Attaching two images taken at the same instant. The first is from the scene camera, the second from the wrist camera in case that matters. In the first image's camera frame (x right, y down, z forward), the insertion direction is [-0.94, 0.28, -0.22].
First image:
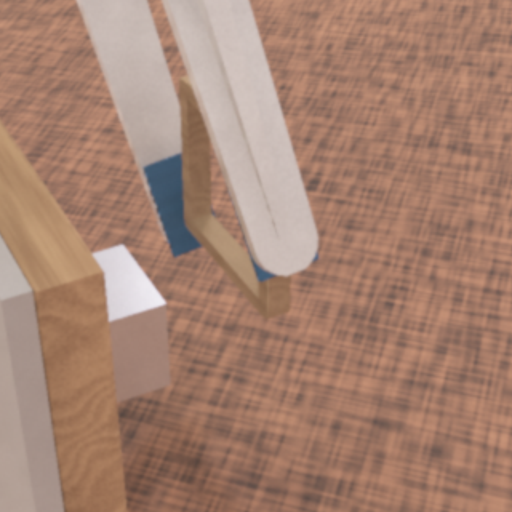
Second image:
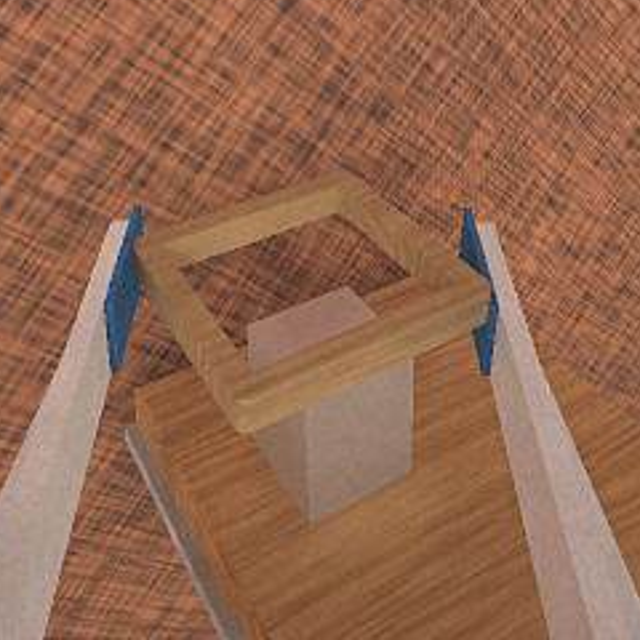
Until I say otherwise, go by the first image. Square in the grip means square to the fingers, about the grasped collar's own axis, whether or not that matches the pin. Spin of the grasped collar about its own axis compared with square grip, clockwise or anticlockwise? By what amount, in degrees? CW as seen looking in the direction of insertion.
30 degrees anticlockwise
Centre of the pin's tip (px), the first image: [146, 314]
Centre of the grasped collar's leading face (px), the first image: [222, 197]
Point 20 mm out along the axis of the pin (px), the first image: [223, 289]
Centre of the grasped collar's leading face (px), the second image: [303, 293]
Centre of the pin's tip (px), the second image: [327, 338]
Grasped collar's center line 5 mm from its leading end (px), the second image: [302, 268]
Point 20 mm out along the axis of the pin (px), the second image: [324, 253]
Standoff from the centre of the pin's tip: 26.8 mm
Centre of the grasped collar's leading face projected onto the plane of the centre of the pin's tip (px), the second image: [309, 418]
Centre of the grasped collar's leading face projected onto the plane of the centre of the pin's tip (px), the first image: [119, 227]
